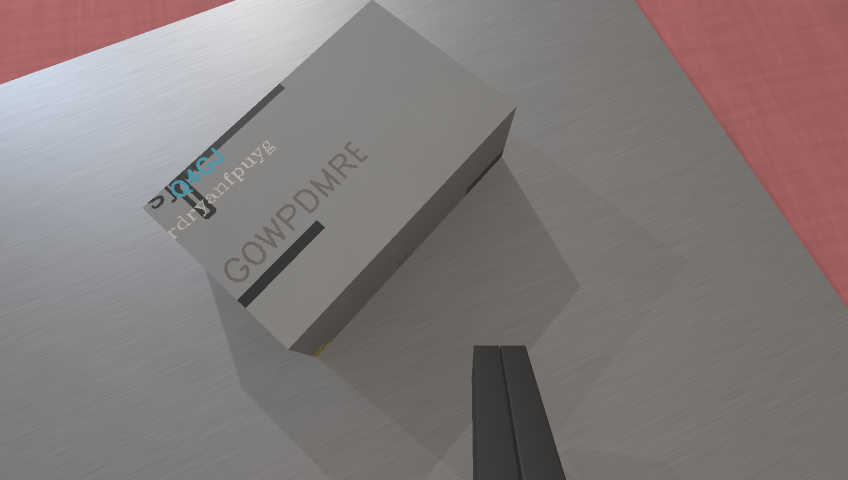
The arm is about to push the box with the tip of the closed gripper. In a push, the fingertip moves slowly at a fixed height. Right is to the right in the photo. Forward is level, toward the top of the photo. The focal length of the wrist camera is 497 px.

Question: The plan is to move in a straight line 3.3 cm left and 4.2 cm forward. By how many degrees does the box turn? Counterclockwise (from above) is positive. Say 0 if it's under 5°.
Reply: 0

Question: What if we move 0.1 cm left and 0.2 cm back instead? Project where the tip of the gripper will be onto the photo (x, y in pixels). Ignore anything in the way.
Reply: (495, 369)
